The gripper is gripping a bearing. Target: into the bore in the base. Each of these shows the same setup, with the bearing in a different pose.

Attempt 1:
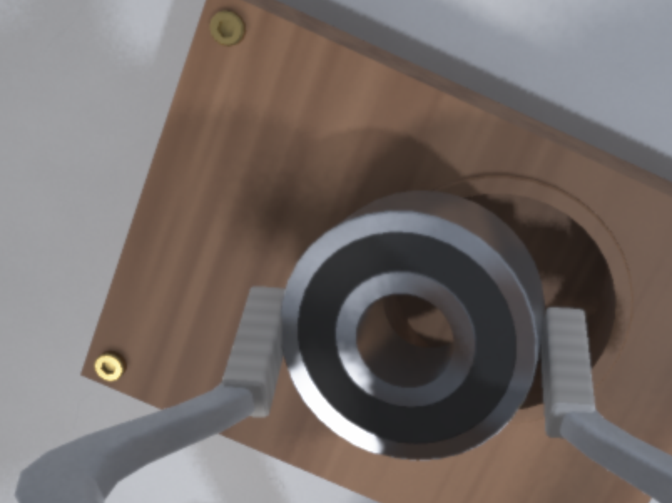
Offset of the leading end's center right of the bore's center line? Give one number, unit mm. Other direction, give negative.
-13.1
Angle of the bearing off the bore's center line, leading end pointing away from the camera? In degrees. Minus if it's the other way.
+2
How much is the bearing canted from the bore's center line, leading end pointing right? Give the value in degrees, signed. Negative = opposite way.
+7
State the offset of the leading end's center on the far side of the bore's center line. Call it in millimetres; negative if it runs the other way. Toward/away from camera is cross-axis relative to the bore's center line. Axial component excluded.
-0.1

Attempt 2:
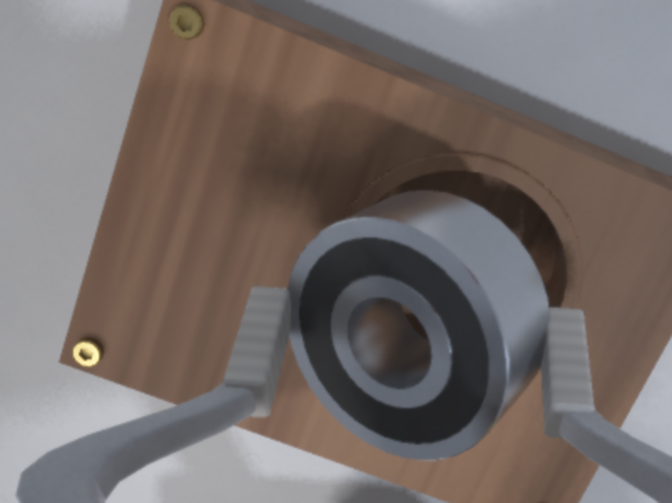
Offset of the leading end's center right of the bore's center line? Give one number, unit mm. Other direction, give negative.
-3.1
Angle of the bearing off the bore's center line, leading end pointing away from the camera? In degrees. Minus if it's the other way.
-2
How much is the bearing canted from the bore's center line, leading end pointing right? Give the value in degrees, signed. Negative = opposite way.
+27
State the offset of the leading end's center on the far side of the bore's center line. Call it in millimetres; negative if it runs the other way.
-0.1

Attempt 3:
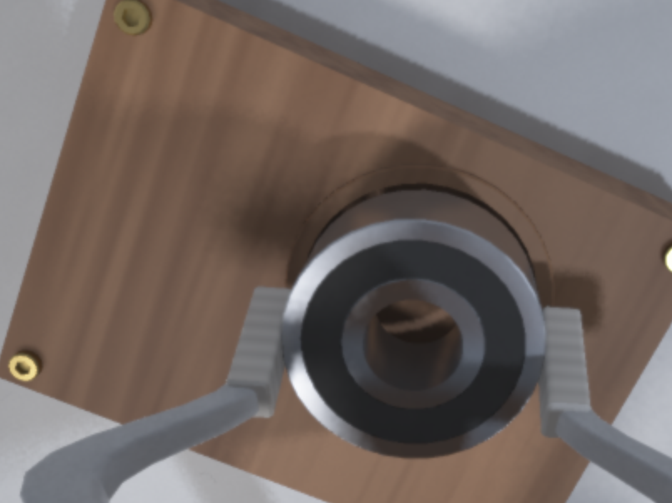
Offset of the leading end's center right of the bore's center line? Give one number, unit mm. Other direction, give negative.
0.0
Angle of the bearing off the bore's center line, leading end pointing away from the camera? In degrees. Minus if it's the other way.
0
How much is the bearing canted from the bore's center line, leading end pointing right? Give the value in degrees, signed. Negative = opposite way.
0
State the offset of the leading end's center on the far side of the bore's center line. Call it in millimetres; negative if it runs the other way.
0.0

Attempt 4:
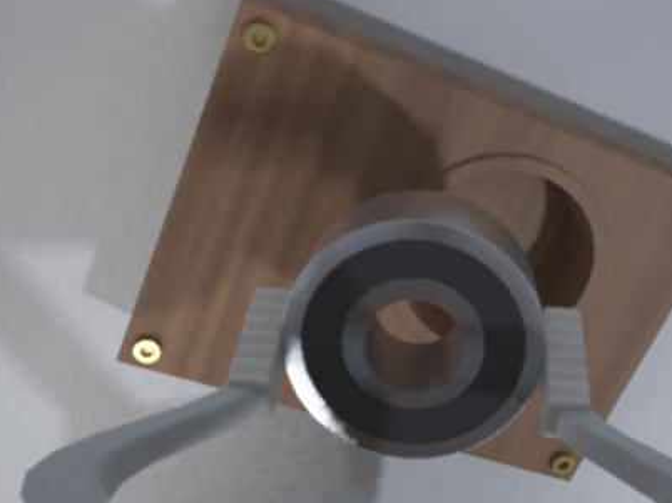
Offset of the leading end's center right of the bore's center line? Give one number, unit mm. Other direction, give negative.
-18.2
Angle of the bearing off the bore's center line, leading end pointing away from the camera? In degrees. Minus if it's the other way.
+8
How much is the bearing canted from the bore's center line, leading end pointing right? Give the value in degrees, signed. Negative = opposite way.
+8
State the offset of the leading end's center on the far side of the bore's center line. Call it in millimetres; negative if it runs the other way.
-13.7

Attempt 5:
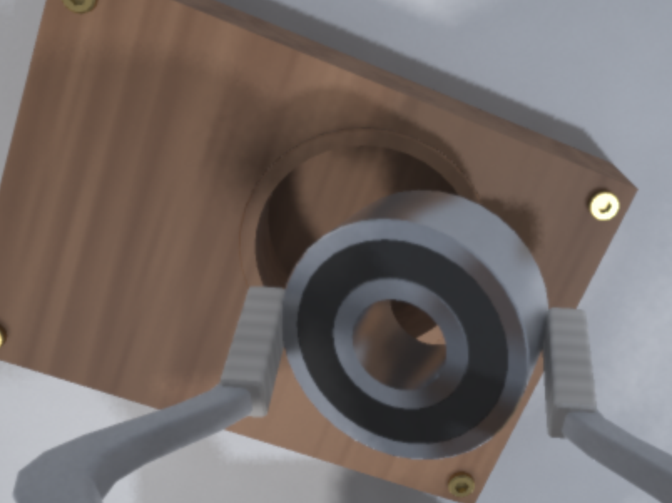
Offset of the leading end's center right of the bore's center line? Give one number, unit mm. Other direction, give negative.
+12.7
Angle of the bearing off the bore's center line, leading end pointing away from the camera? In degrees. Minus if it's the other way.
+1
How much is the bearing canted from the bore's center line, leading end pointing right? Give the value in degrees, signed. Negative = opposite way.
+21
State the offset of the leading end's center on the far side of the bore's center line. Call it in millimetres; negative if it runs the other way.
+3.5

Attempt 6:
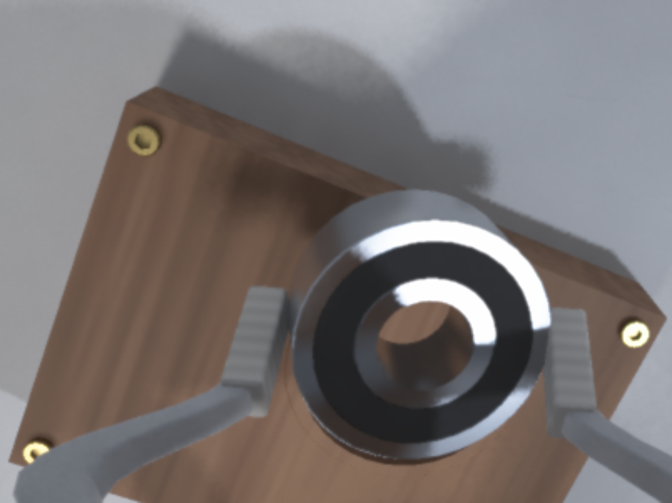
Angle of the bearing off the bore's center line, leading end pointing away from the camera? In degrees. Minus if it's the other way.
-1
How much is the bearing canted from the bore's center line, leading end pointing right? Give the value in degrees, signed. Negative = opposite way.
-9
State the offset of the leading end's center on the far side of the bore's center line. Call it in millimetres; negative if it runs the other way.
-22.8

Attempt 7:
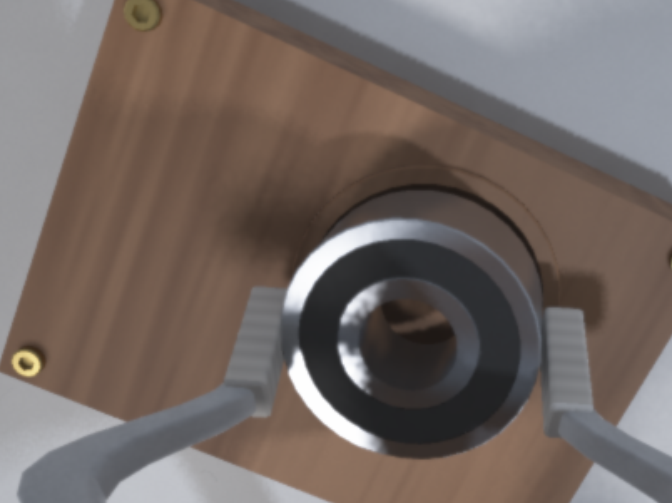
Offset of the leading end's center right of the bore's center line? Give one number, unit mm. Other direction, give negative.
0.0
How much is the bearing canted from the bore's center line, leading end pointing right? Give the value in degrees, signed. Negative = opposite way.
+7
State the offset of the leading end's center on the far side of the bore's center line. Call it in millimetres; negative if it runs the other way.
+0.1

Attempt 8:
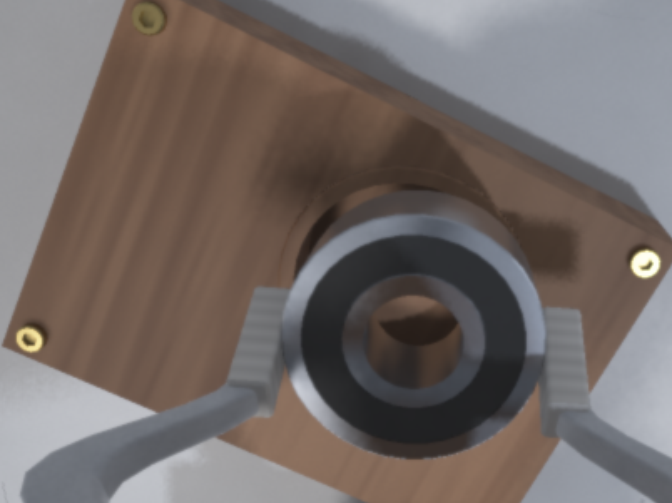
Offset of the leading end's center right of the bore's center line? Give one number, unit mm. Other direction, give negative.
+3.5
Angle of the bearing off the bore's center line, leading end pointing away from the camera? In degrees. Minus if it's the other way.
+3
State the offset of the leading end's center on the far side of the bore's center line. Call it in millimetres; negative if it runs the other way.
-3.3
